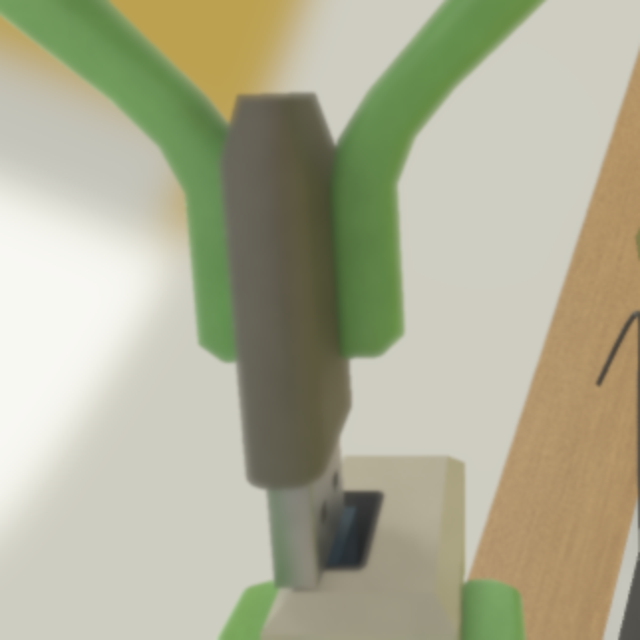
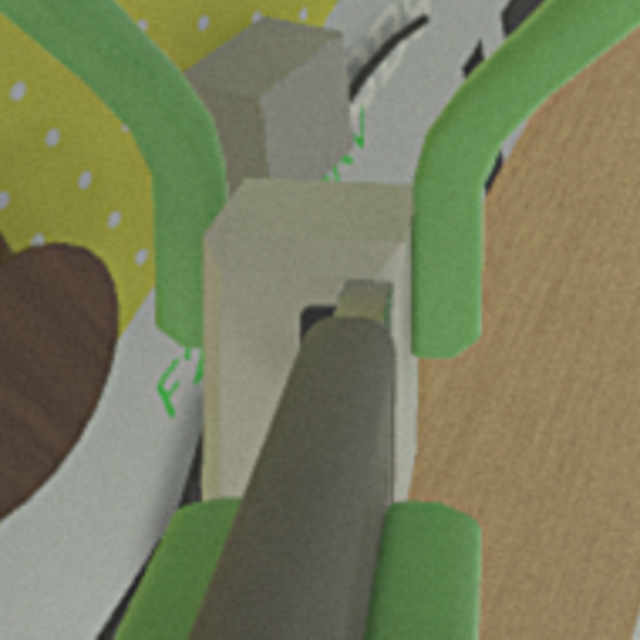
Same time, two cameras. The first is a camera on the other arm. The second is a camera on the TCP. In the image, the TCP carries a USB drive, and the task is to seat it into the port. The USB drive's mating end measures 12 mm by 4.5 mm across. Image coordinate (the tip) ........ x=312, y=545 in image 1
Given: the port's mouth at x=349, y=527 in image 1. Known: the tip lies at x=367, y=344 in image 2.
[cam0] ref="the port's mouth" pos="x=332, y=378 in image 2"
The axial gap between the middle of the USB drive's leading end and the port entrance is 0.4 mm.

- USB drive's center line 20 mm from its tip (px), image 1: x=299, y=368
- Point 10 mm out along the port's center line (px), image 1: x=347, y=442
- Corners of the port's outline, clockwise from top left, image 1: x=339, y=493, x=379, y=493, x=360, y=567, x=312, y=567
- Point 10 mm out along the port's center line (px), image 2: x=308, y=448
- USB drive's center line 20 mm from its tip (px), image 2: x=331, y=486
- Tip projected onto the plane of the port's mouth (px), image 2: x=368, y=342
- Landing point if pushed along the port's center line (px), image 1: x=312, y=548
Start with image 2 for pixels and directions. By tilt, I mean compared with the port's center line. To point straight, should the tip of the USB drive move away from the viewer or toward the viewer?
toward
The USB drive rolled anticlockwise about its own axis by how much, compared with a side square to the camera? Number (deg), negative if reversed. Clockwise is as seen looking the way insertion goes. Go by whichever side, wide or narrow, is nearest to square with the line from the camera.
13
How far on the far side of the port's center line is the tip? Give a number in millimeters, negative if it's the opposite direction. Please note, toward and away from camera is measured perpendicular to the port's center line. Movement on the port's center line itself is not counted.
-4.3
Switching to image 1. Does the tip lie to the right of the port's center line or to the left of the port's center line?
Left
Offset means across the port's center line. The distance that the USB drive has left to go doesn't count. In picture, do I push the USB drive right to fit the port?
Yes
